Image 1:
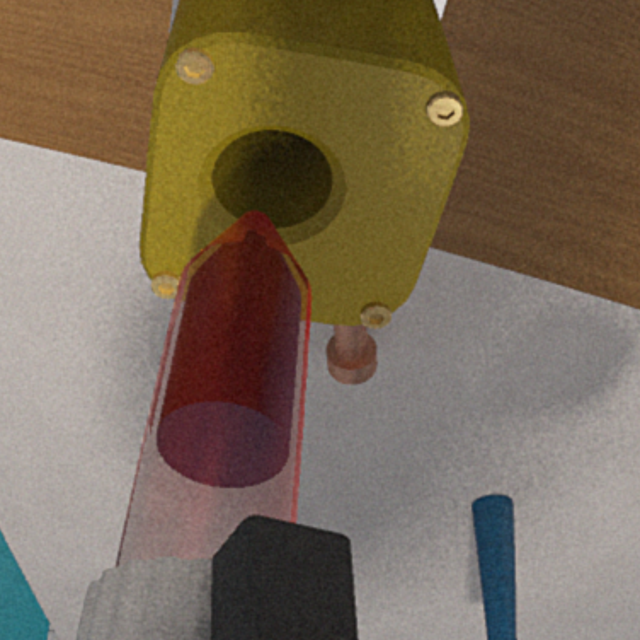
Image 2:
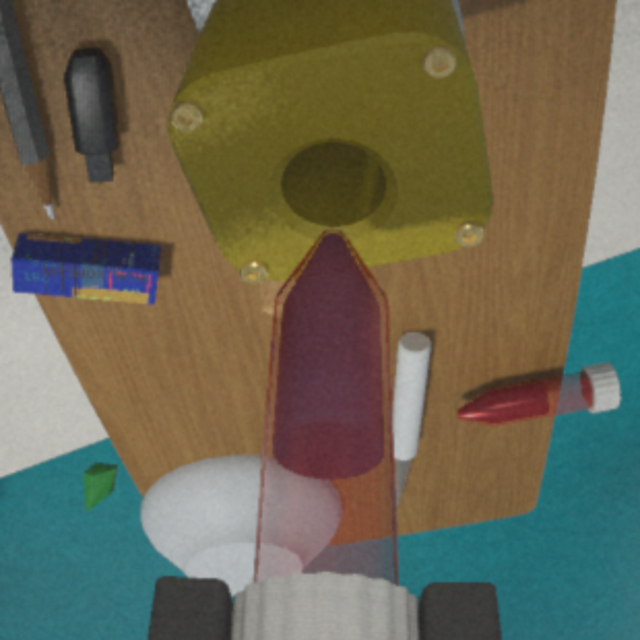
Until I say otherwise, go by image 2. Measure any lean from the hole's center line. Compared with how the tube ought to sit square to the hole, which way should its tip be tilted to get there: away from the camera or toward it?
Away from the camera
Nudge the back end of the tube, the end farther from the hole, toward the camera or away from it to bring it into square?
Toward the camera
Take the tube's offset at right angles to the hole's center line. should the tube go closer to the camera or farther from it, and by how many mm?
closer to the camera, 2.3 mm
